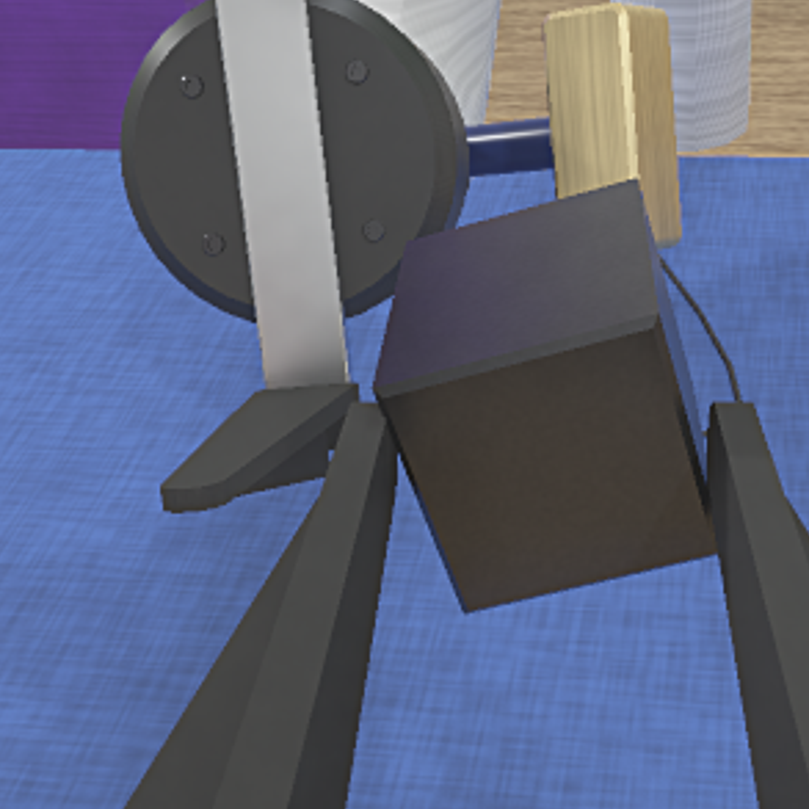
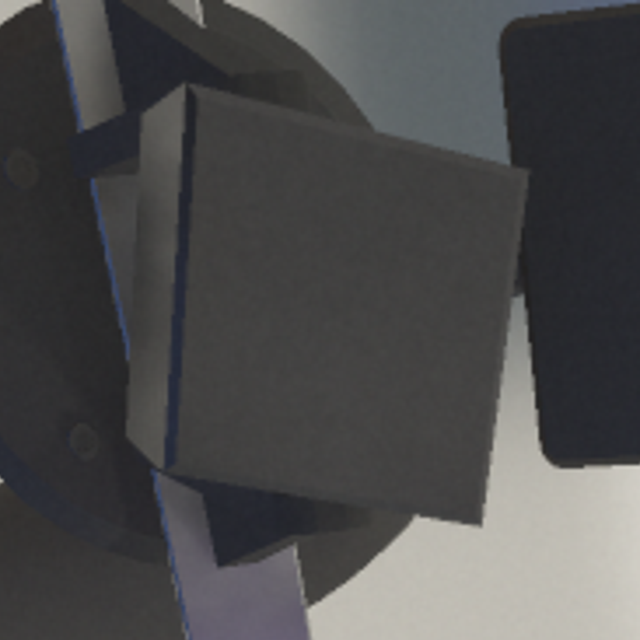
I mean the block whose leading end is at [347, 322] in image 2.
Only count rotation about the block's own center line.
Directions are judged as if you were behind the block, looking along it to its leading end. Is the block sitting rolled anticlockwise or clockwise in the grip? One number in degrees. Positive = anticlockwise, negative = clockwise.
16

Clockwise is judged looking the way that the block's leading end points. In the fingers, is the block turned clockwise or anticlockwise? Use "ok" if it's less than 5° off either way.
Anticlockwise

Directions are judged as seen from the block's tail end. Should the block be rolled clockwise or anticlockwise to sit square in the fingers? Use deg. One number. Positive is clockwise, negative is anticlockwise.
16

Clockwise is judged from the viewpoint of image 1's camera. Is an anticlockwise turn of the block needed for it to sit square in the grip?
No
